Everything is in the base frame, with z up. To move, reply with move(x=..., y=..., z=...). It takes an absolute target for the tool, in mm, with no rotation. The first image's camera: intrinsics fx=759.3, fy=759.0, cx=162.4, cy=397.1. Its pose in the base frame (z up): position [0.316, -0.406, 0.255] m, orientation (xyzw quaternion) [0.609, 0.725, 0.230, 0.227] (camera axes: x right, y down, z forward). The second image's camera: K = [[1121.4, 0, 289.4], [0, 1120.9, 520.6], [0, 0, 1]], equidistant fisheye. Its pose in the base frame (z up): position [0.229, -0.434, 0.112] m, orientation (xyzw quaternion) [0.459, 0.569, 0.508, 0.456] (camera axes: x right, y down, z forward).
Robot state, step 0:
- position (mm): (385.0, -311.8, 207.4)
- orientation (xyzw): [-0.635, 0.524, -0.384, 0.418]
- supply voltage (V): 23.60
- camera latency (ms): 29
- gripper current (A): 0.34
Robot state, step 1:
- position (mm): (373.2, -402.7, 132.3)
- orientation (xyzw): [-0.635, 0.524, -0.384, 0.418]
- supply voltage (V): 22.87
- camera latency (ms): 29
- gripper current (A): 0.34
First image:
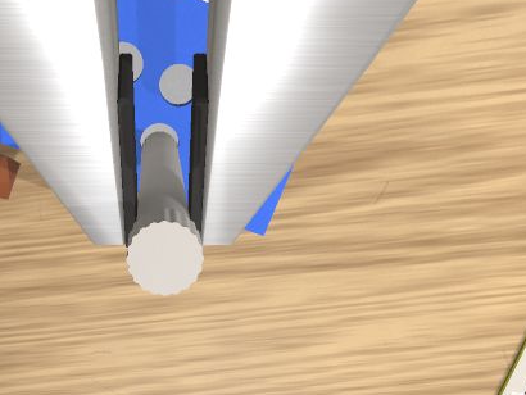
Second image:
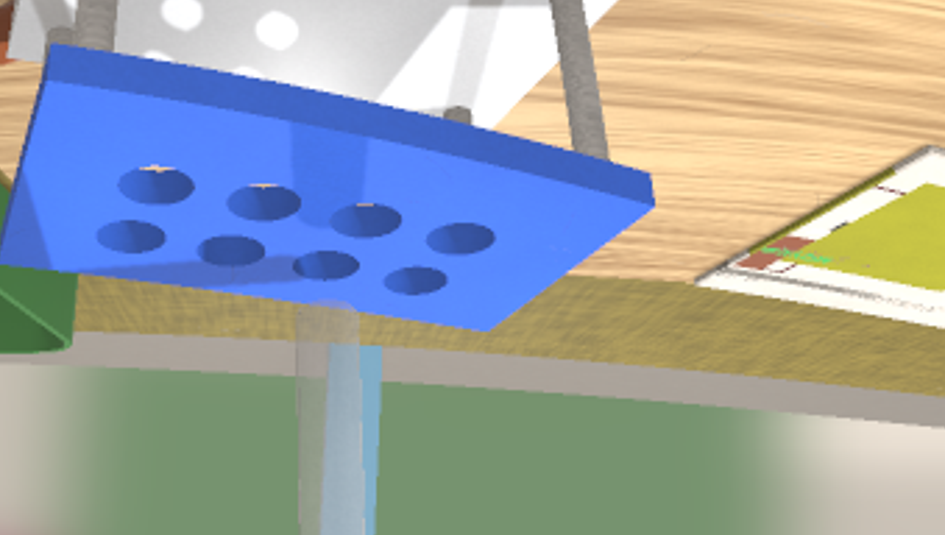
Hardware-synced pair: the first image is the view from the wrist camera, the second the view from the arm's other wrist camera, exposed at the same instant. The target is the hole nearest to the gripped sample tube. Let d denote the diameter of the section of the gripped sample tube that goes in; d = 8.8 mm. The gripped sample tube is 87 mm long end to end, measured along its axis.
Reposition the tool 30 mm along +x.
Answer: move(x=403.2, y=-402.7, z=132.3)
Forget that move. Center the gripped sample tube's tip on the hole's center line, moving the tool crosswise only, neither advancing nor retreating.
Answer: move(x=373.0, y=-402.7, z=132.3)
